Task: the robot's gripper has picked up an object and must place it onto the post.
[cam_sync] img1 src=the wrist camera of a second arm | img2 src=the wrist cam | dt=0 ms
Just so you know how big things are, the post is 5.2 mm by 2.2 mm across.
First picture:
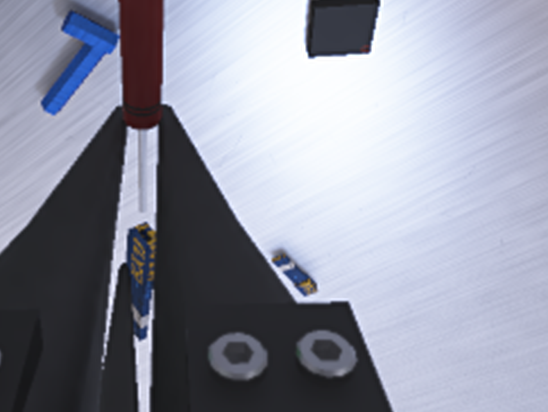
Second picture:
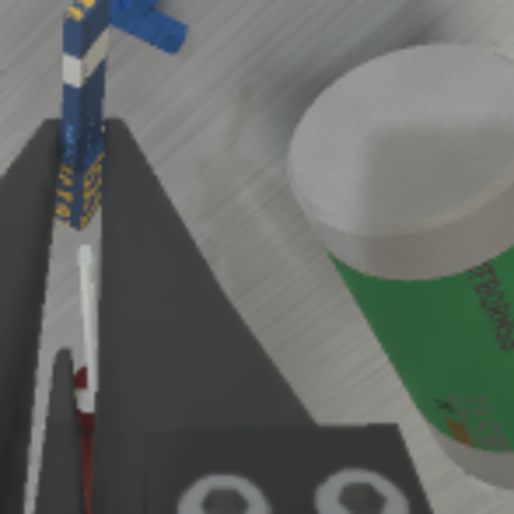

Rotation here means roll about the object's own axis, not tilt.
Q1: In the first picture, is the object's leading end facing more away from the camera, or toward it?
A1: Toward
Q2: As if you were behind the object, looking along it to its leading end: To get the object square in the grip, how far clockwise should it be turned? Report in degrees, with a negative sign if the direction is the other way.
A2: -26.8
